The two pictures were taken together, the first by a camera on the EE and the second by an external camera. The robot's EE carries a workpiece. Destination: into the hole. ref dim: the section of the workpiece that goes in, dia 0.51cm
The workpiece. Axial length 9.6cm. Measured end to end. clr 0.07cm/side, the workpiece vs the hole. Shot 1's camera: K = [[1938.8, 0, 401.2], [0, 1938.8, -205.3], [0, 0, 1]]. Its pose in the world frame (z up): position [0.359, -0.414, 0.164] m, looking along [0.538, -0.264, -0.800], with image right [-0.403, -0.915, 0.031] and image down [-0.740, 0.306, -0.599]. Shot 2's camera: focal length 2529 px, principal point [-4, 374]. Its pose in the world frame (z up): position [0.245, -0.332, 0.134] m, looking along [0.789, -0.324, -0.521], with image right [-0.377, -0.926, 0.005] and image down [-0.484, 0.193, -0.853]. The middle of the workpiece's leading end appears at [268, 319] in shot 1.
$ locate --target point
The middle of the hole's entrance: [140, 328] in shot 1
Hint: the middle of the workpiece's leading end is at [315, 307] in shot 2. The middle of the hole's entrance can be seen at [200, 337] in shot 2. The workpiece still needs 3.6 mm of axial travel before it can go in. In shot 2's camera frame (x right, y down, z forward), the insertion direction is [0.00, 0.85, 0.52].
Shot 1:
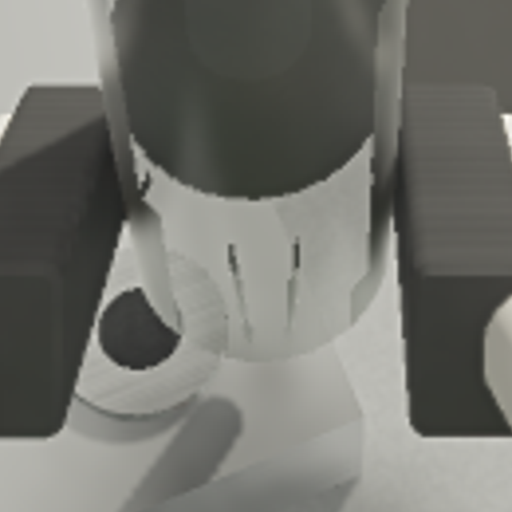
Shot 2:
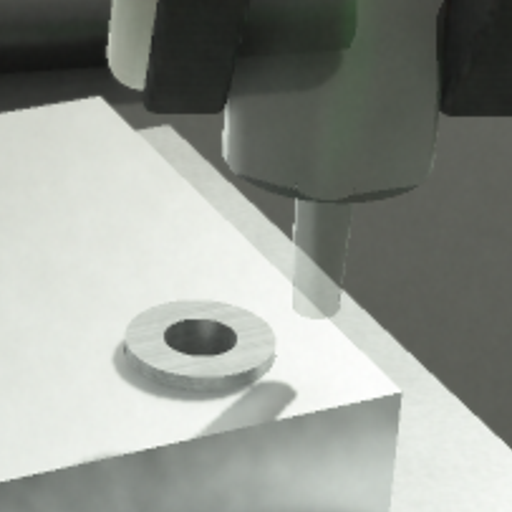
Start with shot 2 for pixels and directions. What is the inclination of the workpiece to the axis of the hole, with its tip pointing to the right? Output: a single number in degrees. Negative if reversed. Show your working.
Tip at [315, 307]
20 mm back along its center line: [332, 100]
If it were straight, that would be at [332, 100]
The difference has a component of 0.1 px to the right
At about 11.98 px/mm, that's 0.1 / 11.98 = 0.0 mm
Its top leans asin(0.0 / 20) = 0° that way
=> 0
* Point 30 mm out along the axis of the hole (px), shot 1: [104, 153]
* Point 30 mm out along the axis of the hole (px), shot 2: [217, 24]
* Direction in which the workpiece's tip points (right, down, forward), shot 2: [-0.01, 0.85, 0.52]
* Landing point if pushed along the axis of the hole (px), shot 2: [312, 342]
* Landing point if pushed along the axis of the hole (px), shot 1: [269, 336]
